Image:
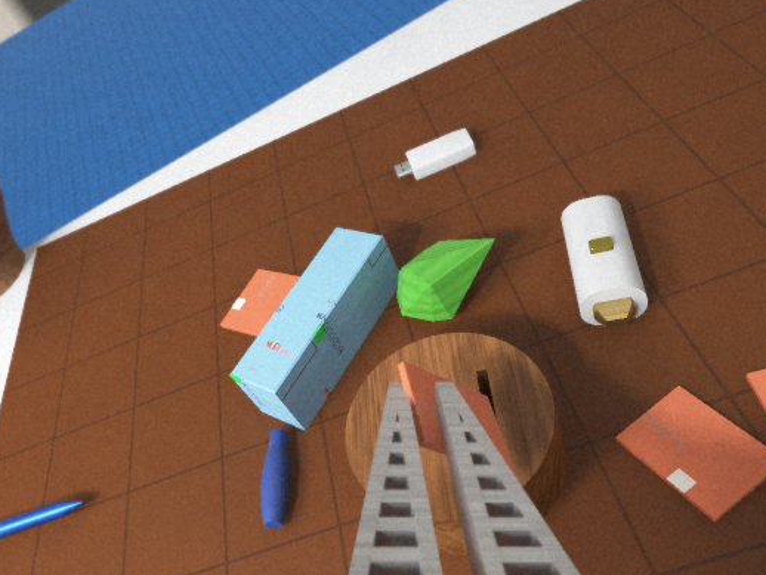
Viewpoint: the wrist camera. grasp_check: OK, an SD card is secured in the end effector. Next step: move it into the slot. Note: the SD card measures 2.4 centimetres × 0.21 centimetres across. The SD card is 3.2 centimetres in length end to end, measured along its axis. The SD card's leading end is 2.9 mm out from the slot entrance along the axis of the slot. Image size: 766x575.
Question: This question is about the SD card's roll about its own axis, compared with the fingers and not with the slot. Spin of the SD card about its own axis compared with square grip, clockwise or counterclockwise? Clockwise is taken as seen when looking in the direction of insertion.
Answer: Counterclockwise

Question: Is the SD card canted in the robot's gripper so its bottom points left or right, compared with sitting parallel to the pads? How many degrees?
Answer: Right, 52°

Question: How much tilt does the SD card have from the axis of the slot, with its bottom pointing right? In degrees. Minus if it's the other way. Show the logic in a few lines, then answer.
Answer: Bottom at [498, 435]
30 mm back along its center line: [416, 403]
If it were straight, that would be at [473, 373]
The difference has a component of 65.0 px left
At about 4.29 px/mm, that's 65.0 / 4.29 = 15.2 mm
Its upper end leans asin(15.2 / 30) = 30° that way, so its bottom points right
=> 30

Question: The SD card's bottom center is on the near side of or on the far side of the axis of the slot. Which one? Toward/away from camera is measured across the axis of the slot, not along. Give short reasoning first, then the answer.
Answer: Bottom at [498, 435], slot at [488, 407]
Gap along the axis ≈ 2.9 mm
Pushed straight in, it lands at [500, 440]
Its miss has a component of 35.7 px to the near side
Scale that way ≈ 3.24 px/mm
Offset = 35.7 / 3.24 = 11.0 mm
=> Near side

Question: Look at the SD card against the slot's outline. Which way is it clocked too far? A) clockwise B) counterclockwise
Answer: B

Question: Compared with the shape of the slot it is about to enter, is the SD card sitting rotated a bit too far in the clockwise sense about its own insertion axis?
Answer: No
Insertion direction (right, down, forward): [0.38, 0.60, 0.71]
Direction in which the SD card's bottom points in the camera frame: [0.79, 0.34, 0.51]
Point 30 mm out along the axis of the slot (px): [463, 345]
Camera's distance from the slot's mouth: 19.1 cm
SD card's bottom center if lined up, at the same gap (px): [486, 401]
